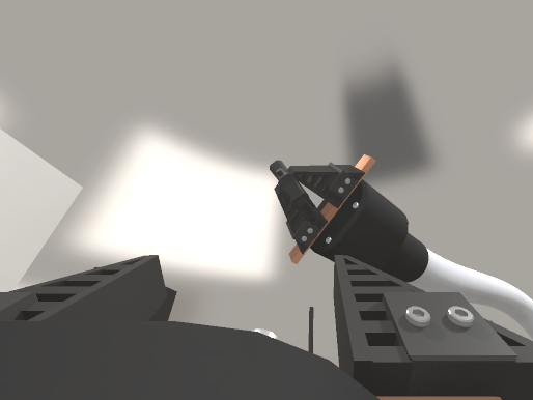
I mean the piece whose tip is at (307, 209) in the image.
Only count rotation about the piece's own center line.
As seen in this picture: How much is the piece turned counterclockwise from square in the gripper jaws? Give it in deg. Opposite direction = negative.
-18
